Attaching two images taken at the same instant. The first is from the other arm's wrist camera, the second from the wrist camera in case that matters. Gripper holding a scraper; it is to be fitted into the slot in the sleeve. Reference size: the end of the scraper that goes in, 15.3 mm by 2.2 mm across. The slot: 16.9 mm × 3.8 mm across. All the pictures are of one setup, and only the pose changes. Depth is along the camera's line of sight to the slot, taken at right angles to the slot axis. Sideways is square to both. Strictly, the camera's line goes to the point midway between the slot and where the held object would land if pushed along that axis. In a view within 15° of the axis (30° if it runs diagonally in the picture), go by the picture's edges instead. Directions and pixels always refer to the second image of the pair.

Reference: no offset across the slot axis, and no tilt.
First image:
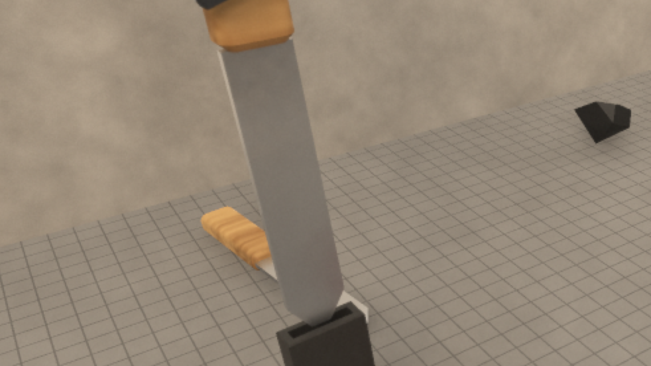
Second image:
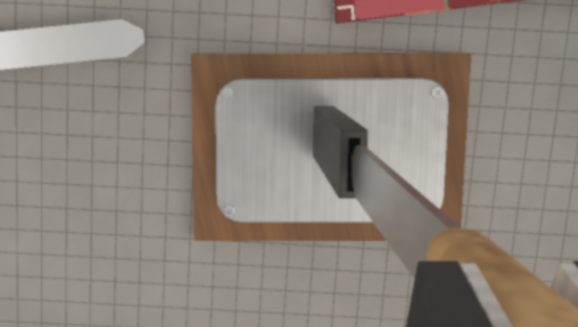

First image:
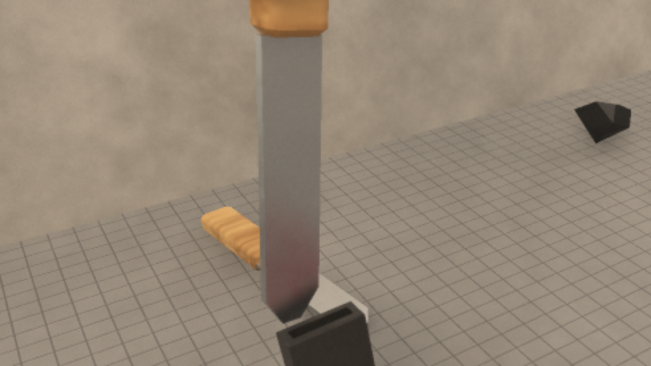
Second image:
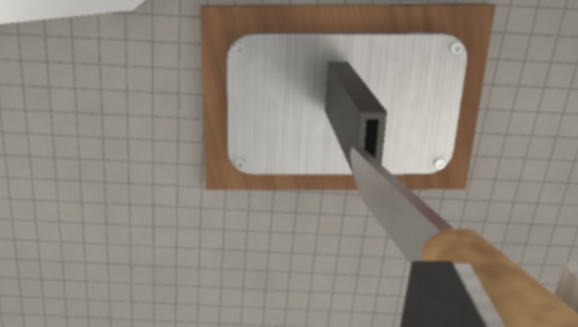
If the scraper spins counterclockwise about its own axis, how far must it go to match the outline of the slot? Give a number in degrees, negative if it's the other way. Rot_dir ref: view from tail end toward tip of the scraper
-11

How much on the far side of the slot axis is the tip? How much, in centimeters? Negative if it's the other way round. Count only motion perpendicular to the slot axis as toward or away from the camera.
0.29

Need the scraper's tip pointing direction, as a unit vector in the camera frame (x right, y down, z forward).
[0.01, -0.14, 0.99]

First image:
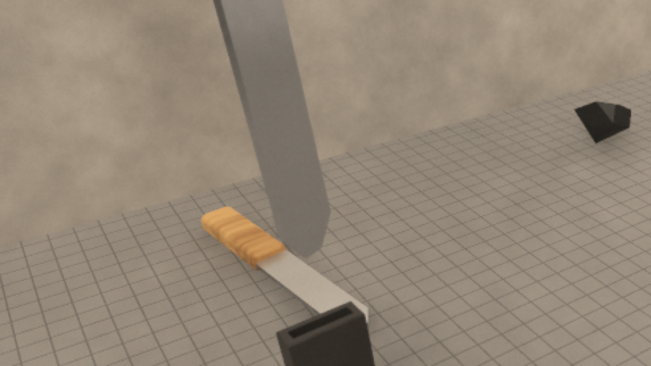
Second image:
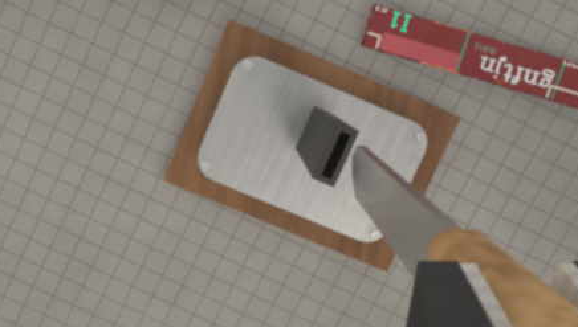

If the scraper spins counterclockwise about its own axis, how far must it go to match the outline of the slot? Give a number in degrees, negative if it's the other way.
-23

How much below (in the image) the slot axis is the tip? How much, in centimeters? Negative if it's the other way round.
-0.12

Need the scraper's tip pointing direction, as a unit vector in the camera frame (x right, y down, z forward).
[0.01, -0.14, 0.99]

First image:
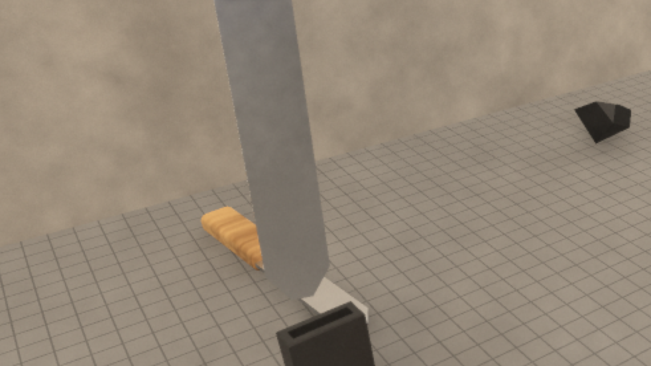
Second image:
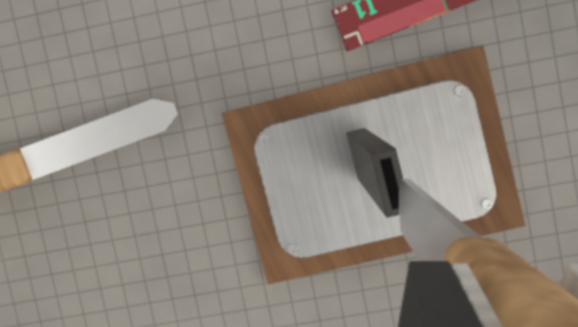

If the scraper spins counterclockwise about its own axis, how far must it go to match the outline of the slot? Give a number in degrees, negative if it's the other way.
15

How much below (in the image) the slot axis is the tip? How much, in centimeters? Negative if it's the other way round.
0.30

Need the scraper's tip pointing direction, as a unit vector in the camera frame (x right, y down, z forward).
[0.15, -0.02, 0.99]
